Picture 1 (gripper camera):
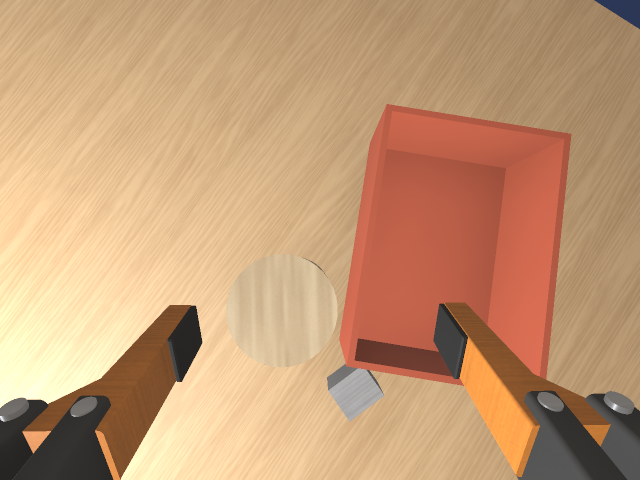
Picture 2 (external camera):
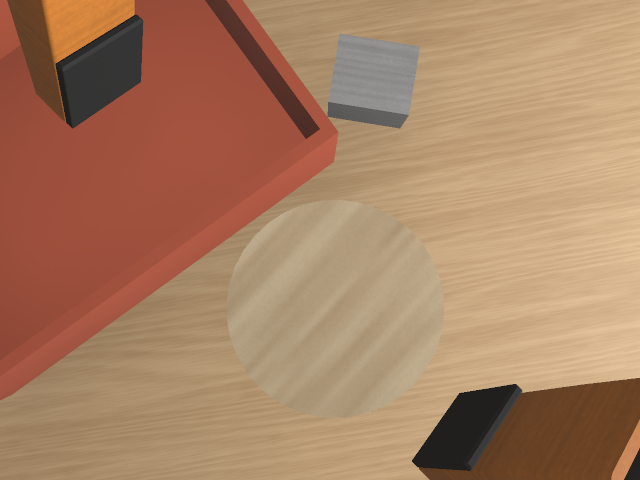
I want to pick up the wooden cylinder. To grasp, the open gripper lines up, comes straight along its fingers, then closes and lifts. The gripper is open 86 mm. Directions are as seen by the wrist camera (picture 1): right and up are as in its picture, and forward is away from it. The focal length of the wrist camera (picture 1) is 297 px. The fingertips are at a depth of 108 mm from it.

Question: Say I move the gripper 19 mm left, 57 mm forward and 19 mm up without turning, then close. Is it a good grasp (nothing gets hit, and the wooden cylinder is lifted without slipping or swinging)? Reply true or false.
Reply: true

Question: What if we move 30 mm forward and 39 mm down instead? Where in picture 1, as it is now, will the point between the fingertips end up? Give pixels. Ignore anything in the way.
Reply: (318, 388)

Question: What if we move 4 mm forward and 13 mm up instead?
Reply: (318, 286)

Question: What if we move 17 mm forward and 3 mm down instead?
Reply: (318, 318)

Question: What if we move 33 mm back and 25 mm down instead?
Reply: (317, 454)
